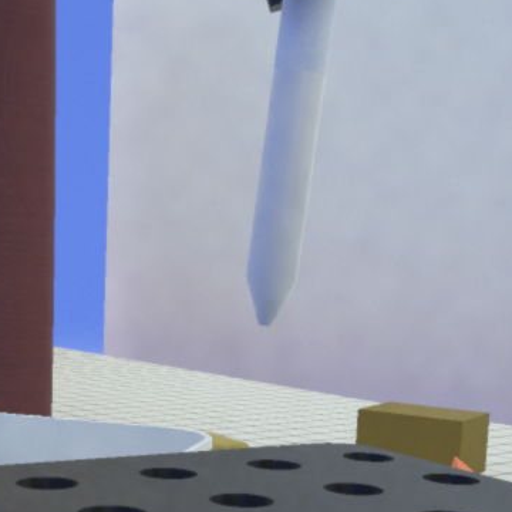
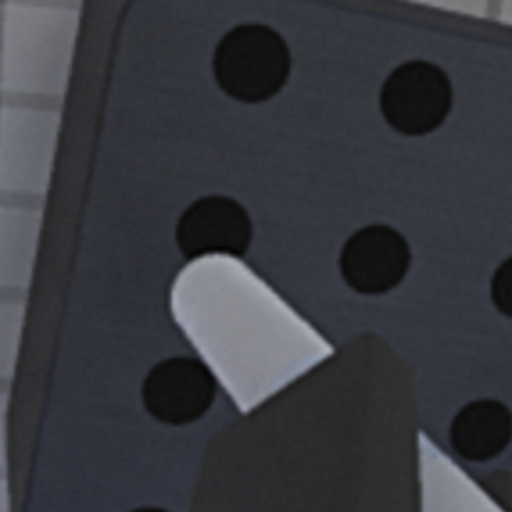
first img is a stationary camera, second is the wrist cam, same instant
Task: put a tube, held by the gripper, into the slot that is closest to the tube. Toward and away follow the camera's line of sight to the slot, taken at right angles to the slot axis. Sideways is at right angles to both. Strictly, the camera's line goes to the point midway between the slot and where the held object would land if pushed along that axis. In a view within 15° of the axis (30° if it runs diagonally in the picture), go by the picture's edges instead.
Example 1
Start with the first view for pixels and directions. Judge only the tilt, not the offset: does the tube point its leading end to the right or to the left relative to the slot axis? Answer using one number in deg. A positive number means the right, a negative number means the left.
-5
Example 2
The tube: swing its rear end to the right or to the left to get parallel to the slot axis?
left
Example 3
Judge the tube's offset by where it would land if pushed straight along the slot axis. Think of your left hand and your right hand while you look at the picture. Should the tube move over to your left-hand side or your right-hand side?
It should move over to the right-hand side.
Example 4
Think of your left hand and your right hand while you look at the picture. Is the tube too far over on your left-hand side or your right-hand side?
It's too far over on the left-hand side.
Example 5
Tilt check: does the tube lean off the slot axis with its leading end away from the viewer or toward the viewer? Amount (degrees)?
toward, 1°
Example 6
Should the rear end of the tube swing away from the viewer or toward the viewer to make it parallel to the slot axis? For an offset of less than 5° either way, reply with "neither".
neither
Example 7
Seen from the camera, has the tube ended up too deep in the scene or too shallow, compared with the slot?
Too deep
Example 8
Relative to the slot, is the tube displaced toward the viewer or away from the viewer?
Away from the viewer
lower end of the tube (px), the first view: (264, 325)
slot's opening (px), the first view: (274, 464)
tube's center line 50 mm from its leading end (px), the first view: (299, 75)
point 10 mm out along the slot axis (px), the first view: (276, 416)
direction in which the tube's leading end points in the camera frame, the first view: [-0.13, 0.98, 0.13]
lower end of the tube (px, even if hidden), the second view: (198, 279)
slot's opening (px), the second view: (214, 232)
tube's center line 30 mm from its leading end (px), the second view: (258, 347)
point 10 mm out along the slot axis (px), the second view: (226, 252)
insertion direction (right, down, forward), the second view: [-0.26, -0.33, 0.91]
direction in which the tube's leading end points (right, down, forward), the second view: [-0.32, -0.26, 0.91]
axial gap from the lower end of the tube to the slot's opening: 28 mm
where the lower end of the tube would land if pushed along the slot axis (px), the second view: (168, 219)
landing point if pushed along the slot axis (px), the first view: (258, 458)
